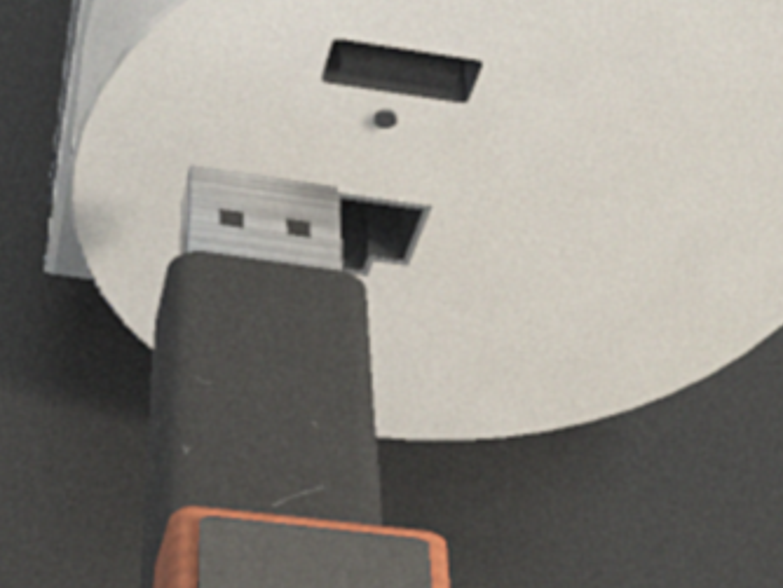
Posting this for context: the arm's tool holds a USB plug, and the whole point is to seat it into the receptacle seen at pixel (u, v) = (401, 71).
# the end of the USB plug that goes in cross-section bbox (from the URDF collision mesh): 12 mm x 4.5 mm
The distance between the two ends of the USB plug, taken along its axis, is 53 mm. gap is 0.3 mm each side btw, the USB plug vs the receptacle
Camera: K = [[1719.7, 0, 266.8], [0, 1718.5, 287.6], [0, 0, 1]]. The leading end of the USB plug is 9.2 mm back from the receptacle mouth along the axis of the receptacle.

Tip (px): (259, 194)
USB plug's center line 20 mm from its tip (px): (259, 382)
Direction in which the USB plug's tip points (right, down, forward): [-0.01, -0.72, 0.70]
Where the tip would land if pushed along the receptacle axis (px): (260, 113)
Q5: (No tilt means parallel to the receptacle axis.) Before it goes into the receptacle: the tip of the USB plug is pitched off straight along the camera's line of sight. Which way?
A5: Away from the lens
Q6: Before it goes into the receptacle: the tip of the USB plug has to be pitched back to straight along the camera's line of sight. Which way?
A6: Toward the lens
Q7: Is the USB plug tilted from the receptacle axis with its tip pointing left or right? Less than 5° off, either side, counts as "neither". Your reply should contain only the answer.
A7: neither
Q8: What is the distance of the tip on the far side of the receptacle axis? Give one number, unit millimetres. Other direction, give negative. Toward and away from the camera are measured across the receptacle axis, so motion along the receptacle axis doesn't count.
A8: 4.4
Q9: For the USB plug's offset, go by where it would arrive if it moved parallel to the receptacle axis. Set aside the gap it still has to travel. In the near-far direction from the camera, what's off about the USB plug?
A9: It's too far from the camera.
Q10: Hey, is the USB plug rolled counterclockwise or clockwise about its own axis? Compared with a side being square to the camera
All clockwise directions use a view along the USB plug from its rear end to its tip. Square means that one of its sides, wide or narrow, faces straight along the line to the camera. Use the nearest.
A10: Clockwise
